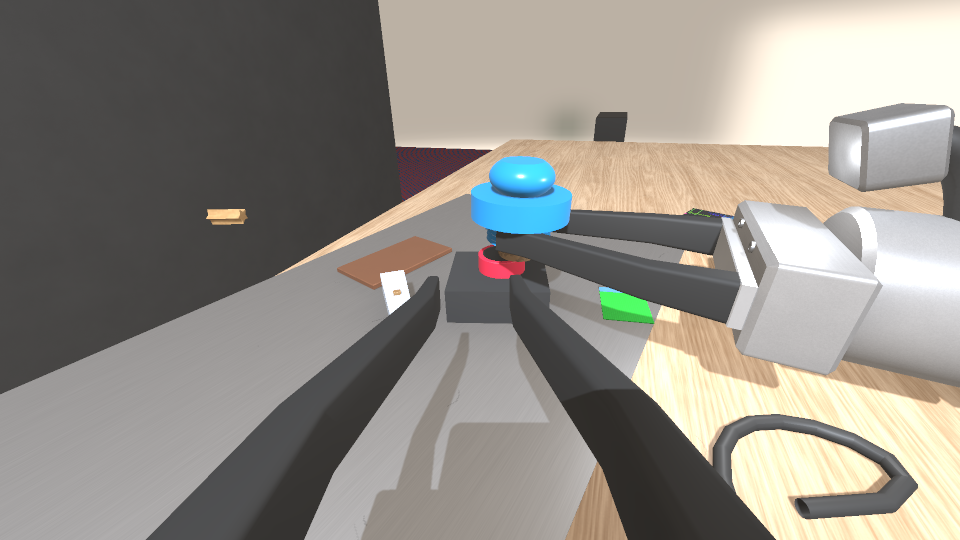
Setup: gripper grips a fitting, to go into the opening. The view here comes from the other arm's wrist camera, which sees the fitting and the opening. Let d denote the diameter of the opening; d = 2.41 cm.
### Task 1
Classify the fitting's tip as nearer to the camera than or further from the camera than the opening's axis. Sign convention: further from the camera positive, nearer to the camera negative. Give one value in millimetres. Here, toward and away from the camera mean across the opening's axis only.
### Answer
-8.9
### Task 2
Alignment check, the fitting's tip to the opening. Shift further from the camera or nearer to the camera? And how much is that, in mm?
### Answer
further, 8.9 mm
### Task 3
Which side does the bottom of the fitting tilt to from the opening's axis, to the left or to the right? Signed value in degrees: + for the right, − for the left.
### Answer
-2
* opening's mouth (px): (501, 252)
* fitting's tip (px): (517, 254)
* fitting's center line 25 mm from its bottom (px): (519, 215)
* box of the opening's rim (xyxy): [483, 245, 520, 260]
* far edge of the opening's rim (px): (502, 245)
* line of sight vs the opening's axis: 65°
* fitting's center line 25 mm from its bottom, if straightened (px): (518, 215)
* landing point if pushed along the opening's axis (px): (517, 258)
